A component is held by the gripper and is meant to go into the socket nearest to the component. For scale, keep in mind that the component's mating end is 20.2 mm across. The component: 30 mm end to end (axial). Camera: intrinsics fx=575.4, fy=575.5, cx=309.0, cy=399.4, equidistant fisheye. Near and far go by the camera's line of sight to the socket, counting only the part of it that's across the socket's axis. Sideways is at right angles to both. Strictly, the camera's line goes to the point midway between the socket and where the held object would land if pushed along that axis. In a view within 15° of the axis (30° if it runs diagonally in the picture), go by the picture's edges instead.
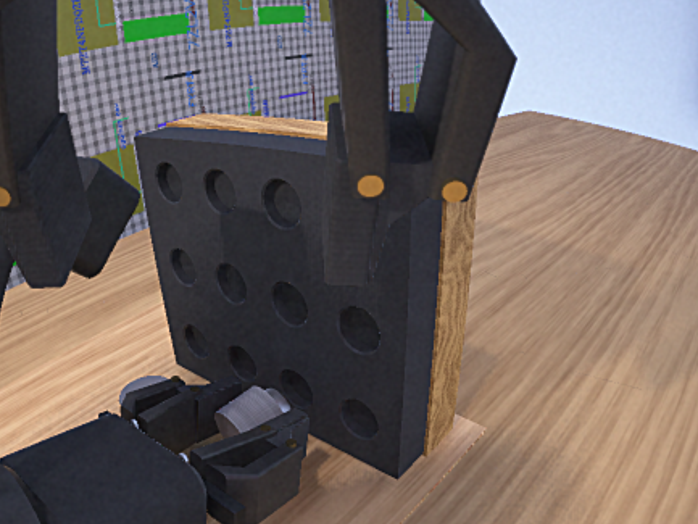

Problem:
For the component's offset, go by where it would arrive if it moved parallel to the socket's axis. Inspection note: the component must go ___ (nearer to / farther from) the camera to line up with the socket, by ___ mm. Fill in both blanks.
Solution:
Farther from, 3.4 mm
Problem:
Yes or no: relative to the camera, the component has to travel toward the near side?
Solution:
No
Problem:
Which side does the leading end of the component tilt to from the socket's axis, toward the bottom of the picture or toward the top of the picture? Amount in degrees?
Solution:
0 degrees
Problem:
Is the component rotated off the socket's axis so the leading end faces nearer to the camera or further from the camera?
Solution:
nearer
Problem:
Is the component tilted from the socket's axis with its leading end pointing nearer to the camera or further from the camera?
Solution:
nearer
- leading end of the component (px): [280, 404]
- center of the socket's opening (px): [295, 389]
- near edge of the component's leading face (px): [286, 400]
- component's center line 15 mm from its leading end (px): [257, 421]
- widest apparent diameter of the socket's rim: 42 px
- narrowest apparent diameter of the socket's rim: 24 px
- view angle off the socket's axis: 55 degrees
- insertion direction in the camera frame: [0.65, -0.49, 0.58]
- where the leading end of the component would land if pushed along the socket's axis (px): [300, 389]
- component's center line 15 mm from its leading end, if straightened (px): [259, 419]
